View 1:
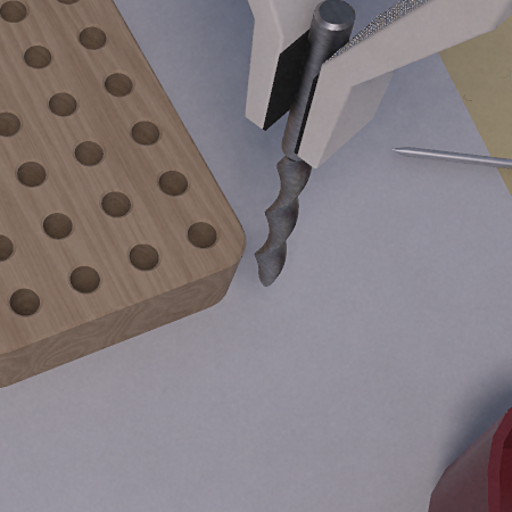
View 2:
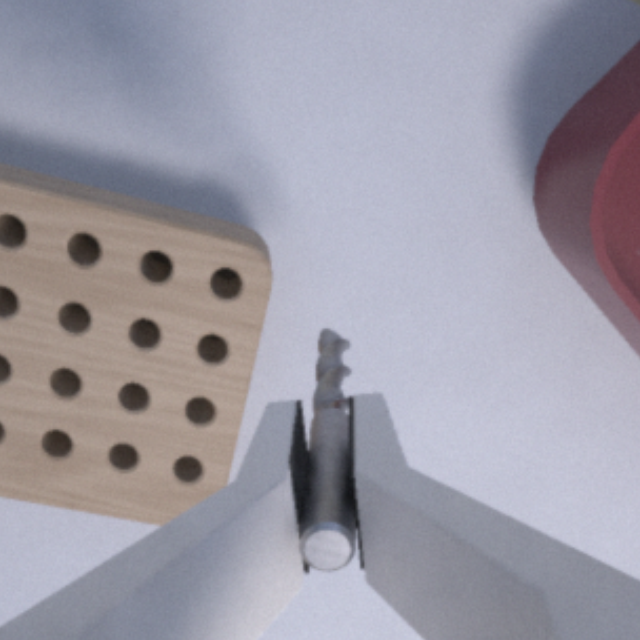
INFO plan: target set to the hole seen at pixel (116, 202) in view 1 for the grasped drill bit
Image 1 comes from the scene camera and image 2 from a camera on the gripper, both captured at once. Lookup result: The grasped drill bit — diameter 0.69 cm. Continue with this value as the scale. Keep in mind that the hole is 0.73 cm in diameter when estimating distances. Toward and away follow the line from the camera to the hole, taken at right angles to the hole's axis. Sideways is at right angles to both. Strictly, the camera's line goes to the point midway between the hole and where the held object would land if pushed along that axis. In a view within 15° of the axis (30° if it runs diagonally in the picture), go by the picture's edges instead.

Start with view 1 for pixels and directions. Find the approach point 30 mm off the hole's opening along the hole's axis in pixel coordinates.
[130, 139]
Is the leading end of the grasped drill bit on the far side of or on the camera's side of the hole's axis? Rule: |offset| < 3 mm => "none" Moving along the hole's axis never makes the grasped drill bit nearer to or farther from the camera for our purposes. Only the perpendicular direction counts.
camera's side
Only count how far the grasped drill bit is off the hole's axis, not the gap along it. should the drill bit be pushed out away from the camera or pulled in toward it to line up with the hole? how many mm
pushed out away from the camera, 19.2 mm
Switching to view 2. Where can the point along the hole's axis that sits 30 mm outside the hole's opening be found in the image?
[127, 373]
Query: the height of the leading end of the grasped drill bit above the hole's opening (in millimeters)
23.9
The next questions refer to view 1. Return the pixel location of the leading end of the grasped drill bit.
[265, 273]
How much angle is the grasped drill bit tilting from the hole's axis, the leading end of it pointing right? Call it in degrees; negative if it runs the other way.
5
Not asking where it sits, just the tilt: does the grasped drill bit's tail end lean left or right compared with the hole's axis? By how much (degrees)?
5 degrees left
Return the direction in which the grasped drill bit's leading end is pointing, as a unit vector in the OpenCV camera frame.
[0.06, 0.49, 0.87]
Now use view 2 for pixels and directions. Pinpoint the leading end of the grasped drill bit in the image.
[334, 339]
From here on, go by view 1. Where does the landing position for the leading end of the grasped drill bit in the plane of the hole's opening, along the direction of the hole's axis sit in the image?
[244, 317]
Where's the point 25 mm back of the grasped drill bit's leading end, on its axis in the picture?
[281, 214]
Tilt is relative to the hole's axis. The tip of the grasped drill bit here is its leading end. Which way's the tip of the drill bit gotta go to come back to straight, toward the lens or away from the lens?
Away
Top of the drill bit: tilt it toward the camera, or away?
Toward
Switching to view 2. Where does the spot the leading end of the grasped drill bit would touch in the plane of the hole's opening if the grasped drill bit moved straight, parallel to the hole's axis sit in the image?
[326, 312]
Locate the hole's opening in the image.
[144, 334]
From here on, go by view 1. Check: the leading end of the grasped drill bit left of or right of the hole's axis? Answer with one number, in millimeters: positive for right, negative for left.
38.6
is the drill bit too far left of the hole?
no
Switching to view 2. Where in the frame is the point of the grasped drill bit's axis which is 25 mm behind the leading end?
[333, 378]
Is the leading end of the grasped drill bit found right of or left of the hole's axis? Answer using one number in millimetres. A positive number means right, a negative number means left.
42.9
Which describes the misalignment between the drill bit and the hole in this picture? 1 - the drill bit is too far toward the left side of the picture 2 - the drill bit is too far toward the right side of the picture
2
